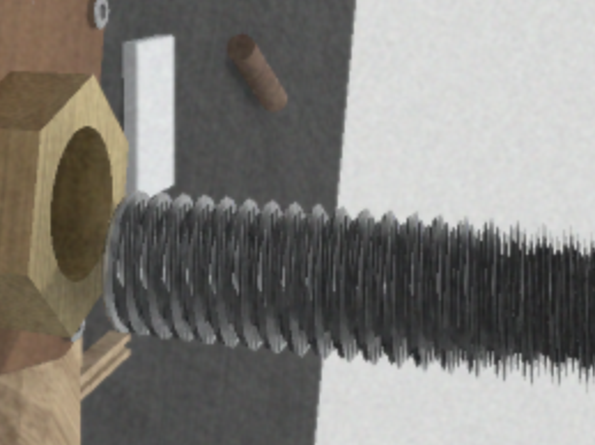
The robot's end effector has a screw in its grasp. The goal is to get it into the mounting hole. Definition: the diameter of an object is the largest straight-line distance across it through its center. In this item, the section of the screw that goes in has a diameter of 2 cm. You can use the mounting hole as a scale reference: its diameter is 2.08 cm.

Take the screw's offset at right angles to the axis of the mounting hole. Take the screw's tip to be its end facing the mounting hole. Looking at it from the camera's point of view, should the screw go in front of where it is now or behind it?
front
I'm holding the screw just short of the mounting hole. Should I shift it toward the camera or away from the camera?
I should shift it toward the camera.
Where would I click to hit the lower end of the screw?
[125, 260]
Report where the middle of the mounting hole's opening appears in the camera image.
[83, 203]
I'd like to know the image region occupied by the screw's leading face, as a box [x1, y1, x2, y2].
[101, 195, 147, 327]
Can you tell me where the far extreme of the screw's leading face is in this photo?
[146, 261]
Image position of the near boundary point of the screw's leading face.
[102, 259]
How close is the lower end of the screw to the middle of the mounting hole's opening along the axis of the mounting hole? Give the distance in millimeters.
3.1 mm
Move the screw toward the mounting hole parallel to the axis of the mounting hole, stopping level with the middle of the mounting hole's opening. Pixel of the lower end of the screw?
[105, 258]
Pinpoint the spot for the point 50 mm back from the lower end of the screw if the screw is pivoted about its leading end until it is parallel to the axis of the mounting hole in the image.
[493, 299]
